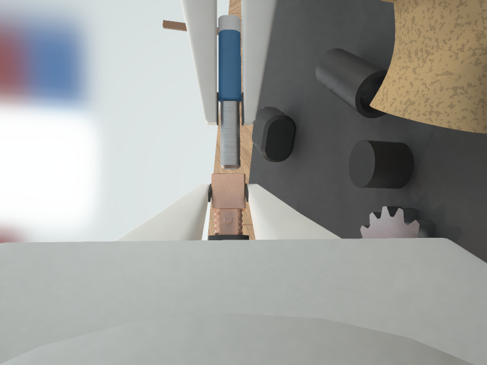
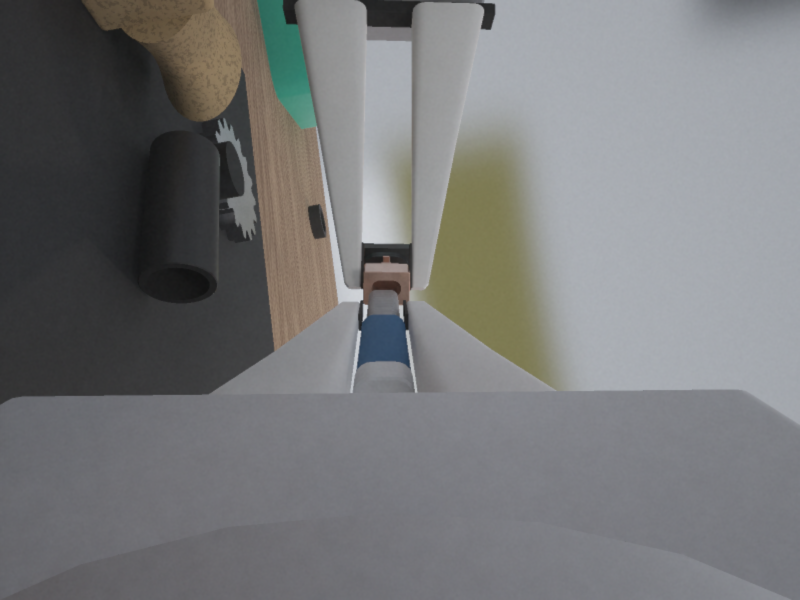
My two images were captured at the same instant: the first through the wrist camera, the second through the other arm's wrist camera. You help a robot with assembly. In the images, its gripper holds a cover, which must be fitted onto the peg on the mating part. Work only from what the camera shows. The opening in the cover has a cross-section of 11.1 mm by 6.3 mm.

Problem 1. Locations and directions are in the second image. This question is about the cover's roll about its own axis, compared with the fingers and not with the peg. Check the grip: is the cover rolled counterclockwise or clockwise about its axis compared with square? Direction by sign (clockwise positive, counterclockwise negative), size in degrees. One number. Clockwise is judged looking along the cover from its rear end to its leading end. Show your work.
Across its leading end, its midline runs from [362, 288] to [409, 289]
Square in the fingers, that would run from [362, 288] to [409, 289]
So it's rolled about 0°
Answer: 0
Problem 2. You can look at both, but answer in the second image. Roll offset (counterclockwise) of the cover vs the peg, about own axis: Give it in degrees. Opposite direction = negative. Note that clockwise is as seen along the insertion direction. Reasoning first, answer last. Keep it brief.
Across its leading end, its midline runs from [362, 288] to [409, 289]
Matched to the peg, that would run from [362, 288] to [409, 288]
So it's rolled about 1° counterclockwise
Answer: 1
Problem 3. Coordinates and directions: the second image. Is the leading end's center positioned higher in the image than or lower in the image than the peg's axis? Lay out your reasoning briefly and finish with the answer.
Leading end at [386, 288], peg at [383, 297]
Gap along the axis ≈ 4.7 mm
Pushed straight on, it lands at [386, 291]
Its miss has a component of 5.6 px up in the image
Scale that way ≈ 2.66 px/mm
Offset = 5.6 / 2.66 = 2.1 mm
Answer: higher
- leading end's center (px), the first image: [228, 176]
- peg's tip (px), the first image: [230, 168]
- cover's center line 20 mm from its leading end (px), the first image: [228, 213]
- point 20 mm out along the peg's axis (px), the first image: [230, 205]
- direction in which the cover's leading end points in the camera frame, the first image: [-0.01, -0.98, 0.22]
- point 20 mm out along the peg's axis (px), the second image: [383, 285]
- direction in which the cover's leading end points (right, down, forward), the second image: [0.02, 0.24, -0.97]
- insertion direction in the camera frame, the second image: [0.02, 0.24, -0.97]
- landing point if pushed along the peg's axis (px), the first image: [228, 167]
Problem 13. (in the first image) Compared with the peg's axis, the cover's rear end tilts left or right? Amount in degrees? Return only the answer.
0°
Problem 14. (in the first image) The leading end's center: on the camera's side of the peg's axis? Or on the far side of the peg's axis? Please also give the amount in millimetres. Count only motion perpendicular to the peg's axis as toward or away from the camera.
2.1 mm to the camera's side
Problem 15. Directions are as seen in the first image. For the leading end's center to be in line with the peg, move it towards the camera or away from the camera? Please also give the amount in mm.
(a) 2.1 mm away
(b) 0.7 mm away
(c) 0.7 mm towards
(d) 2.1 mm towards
a
